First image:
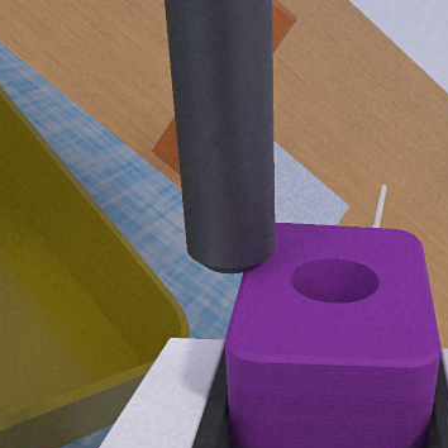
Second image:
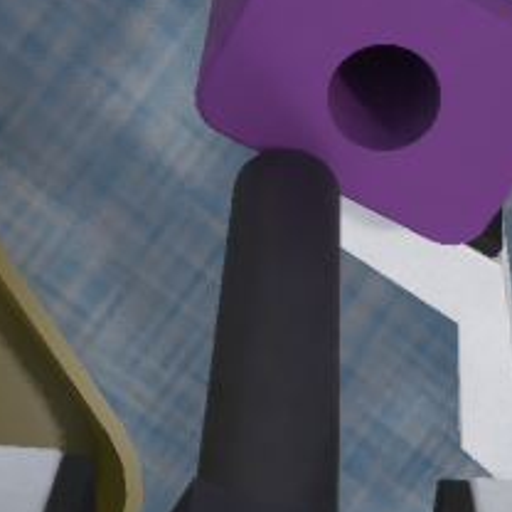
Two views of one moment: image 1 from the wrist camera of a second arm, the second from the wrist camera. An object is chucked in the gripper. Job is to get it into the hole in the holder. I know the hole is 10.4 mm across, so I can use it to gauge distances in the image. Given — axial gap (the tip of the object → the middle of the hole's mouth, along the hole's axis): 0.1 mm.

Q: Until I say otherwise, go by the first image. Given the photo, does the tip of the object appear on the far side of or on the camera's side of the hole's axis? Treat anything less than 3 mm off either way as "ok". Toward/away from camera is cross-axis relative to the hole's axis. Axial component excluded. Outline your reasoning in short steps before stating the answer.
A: The first image: leading end at [232, 259], hole at [335, 279]
The second image: leading end at [287, 188], hole at [384, 99]
Let g be the gap along the axis, d the offset away from the first image's camera, and s the offset to the right in the first image
s ≈ -11.9 mm
In the first image it looks 1.8 mm out along the axis: 0.87 g + 0.5 d + 0.04 s = 1.8
In the second image it looks -9.5 mm across the axis (right is positive): -0.88 d + 0.47 s = -9.5
Solving: g = 0.1 mm, d = 4.4 mm
Final answer: far side

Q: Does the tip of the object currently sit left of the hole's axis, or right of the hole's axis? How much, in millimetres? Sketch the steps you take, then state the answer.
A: Leading end at [232, 259], hole at [335, 279]
Gap along the axis ≈ 0.1 mm
Pushed straight in, it lands at [232, 260]
Its miss has a component of 102.8 px left
Scale that way ≈ 8.63 px/mm
Offset = 102.8 / 8.63 = 11.9 mm
Final answer: left, 11.9 mm
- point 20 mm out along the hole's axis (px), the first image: [342, 107]
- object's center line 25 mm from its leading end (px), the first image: [221, 36]
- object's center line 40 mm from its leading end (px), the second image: [268, 468]
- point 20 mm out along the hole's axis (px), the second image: [389, 213]
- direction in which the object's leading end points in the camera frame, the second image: [-0.02, -0.65, 0.76]
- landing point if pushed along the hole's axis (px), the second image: [287, 187]
